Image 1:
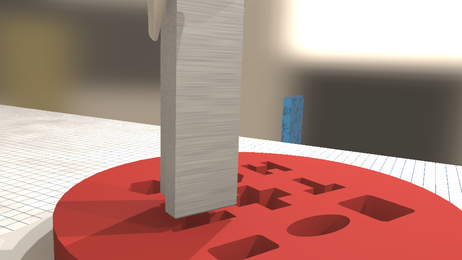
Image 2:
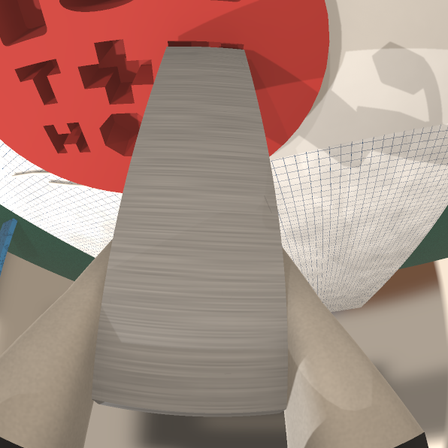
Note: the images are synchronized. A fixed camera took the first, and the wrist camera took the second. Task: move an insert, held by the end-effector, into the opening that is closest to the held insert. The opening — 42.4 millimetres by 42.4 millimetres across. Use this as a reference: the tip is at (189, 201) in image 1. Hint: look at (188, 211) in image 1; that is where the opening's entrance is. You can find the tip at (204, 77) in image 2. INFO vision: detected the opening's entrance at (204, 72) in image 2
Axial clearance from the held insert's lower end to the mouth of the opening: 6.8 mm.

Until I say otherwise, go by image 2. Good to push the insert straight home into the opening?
Yes. It's lined up and straight, so slide it straight in.
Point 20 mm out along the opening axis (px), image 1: (189, 180)
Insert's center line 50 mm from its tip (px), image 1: (190, 120)
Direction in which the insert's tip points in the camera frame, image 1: [-0.03, 0.98, 0.17]
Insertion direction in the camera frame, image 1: [-0.04, 0.98, 0.17]
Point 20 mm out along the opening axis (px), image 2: (203, 89)
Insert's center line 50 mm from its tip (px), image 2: (202, 131)
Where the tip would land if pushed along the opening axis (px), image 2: (204, 72)
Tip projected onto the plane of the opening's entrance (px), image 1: (188, 212)
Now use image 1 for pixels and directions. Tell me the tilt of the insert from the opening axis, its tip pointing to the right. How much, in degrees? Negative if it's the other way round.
0
